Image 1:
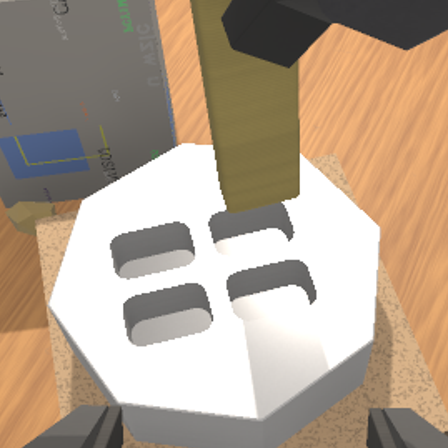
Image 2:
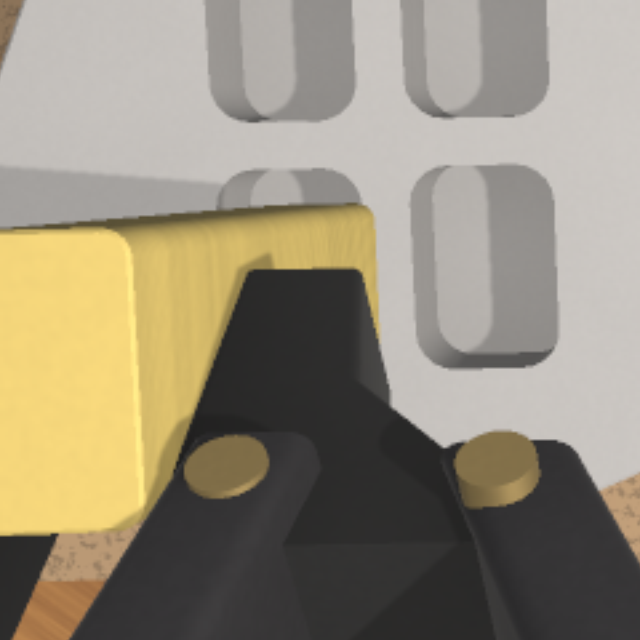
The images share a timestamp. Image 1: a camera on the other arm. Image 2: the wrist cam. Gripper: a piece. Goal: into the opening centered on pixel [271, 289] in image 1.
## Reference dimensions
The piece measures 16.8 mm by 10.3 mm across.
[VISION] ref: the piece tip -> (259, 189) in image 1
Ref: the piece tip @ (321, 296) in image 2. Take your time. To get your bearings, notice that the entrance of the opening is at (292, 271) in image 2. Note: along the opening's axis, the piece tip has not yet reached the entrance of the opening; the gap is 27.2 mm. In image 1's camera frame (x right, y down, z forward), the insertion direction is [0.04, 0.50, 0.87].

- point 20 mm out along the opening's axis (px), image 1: (270, 241)
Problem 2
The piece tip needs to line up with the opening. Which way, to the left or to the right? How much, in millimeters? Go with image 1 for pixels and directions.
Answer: right, 2 mm
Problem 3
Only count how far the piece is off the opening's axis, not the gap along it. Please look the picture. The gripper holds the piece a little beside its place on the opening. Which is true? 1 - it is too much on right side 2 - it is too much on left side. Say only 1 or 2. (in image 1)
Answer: 2
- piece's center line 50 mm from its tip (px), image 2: (154, 347)
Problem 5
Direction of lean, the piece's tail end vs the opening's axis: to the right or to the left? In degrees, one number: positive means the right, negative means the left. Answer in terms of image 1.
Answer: -2
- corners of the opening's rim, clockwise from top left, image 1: (222, 274), (303, 255), (321, 304), (236, 324)
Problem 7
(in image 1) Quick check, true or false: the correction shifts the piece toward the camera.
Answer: True
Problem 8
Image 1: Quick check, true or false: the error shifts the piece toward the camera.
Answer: False
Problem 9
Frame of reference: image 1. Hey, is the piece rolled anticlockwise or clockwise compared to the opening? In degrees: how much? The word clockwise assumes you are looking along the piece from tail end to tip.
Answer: 0°
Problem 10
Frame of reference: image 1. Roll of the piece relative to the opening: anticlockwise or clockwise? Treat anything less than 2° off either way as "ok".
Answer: ok
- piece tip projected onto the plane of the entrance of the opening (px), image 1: (261, 258)
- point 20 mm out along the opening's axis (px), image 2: (238, 290)
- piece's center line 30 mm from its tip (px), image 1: (250, 82)
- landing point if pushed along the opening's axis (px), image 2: (384, 270)
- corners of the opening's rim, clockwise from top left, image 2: (214, 170), (360, 167), (370, 371), (226, 375)
